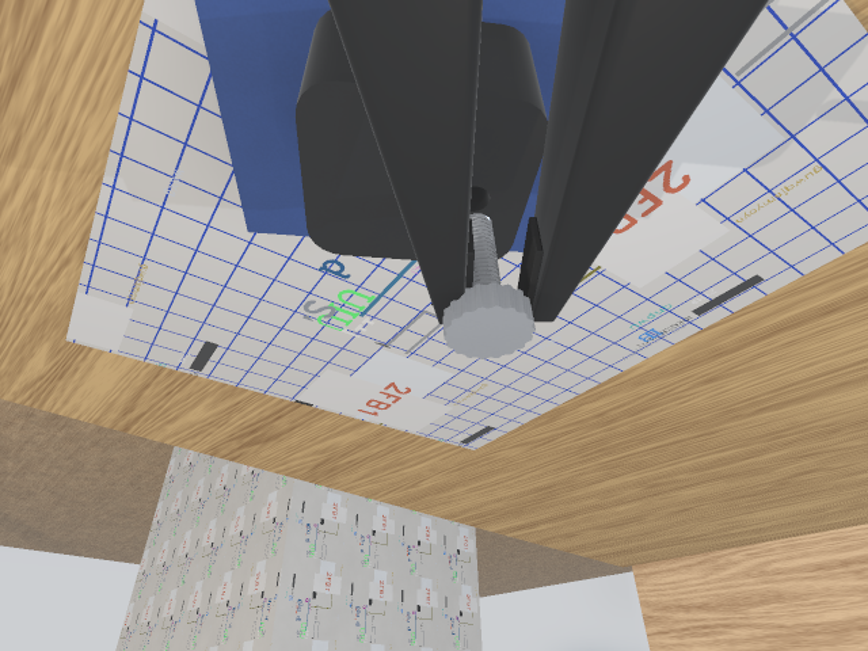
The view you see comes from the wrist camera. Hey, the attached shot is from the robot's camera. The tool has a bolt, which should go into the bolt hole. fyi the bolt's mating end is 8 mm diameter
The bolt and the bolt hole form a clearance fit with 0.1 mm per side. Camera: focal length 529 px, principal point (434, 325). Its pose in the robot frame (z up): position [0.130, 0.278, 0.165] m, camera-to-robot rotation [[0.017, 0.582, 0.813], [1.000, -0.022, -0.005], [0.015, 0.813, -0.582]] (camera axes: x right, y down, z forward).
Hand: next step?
It's lined up and straight, so push it straight in.

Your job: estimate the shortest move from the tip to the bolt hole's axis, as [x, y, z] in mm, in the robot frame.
[0.1, 0.0, 0.0]

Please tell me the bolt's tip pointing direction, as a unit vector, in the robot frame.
[0.01, -0.02, -1.00]

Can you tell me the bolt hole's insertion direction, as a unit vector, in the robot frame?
[0.00, 0.00, -1.00]

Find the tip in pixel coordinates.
(476, 224)

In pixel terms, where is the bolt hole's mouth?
(473, 199)

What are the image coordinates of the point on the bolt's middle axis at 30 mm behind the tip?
(487, 321)

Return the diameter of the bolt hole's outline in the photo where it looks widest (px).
32 px

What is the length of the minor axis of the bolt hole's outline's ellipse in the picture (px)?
24 px

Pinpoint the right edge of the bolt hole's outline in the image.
(489, 197)

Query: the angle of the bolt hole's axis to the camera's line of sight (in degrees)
41 deg

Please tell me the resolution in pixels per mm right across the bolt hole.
3.9

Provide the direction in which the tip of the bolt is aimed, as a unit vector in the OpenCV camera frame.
[-0.04, -0.81, 0.59]

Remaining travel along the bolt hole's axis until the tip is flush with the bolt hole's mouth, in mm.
9.4 mm

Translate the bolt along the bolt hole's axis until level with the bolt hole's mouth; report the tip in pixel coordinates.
(473, 198)

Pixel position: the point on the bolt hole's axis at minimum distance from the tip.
(476, 224)
